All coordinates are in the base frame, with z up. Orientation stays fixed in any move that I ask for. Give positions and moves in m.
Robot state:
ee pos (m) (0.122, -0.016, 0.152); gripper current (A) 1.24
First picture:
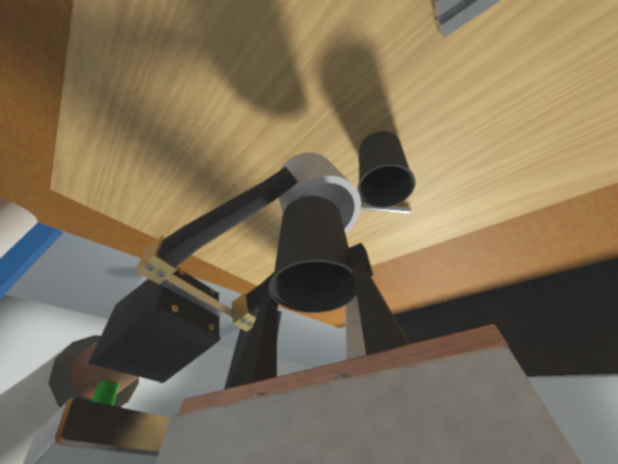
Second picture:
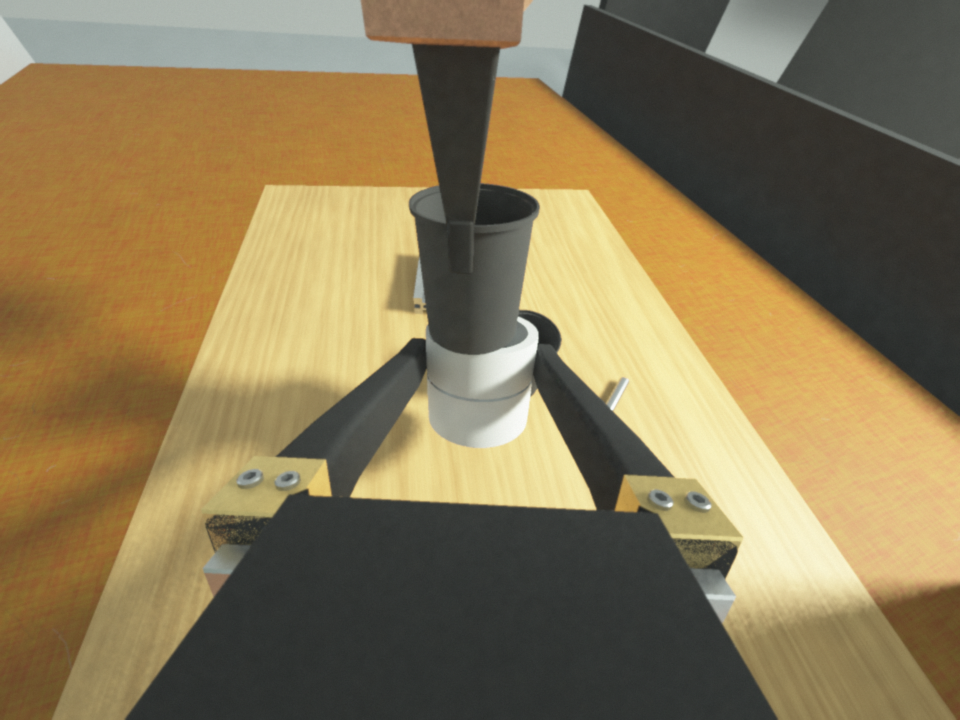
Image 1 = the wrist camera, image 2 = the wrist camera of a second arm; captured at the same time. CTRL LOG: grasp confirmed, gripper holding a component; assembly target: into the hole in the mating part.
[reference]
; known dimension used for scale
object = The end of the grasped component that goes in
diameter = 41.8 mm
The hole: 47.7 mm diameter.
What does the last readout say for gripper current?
1.24 A
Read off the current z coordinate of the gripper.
0.152 m
